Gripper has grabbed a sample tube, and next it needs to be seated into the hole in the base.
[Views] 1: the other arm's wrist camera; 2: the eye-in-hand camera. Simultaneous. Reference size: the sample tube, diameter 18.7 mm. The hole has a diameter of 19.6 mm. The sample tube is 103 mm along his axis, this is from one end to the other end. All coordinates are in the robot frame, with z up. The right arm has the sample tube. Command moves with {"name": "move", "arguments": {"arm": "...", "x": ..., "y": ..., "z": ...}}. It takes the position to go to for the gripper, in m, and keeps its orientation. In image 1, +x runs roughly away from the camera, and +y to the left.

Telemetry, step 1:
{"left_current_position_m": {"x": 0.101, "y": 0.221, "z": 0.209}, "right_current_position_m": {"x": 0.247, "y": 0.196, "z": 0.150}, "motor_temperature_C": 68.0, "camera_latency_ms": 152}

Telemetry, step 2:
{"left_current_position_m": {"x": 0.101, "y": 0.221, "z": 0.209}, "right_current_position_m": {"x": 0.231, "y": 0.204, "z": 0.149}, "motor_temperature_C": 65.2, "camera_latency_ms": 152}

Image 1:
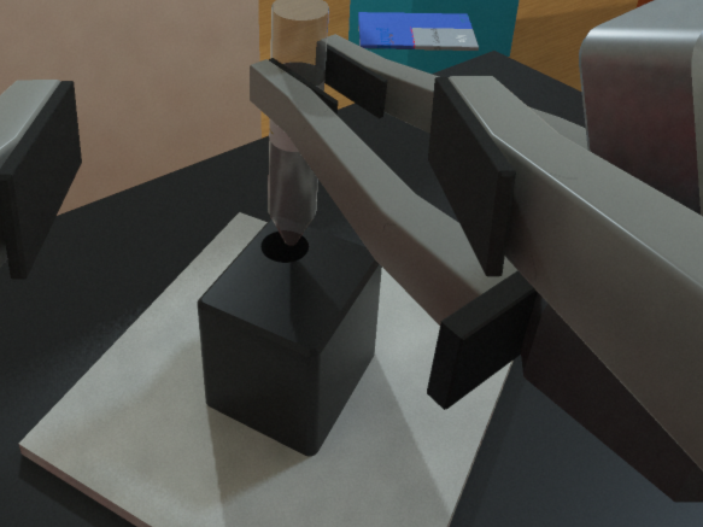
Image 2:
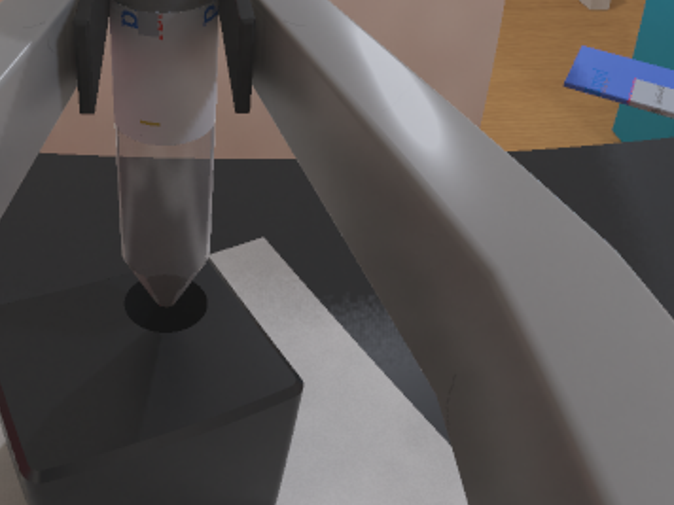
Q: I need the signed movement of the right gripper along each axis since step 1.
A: {"x": -0.016, "y": 0.008, "z": -0.001}
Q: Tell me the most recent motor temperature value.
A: 65.2 C
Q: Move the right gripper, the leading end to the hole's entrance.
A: {"name": "move", "arguments": {"arm": "right", "x": 0.234, "y": 0.206, "z": 0.144}}
